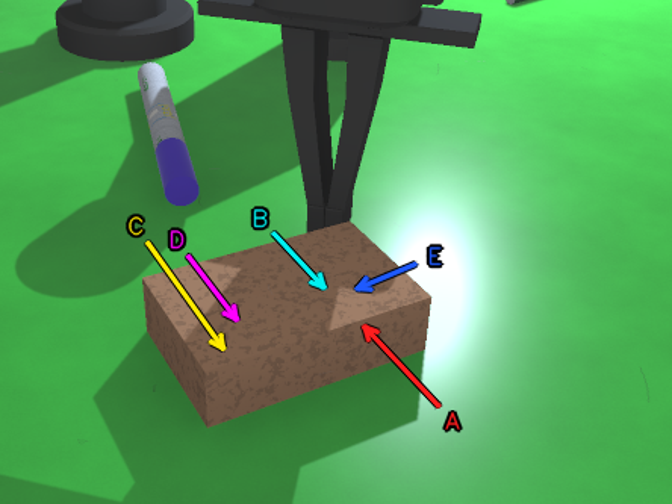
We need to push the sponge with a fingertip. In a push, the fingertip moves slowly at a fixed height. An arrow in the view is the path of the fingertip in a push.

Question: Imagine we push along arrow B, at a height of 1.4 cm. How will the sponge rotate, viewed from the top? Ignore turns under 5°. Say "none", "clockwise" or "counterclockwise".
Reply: clockwise
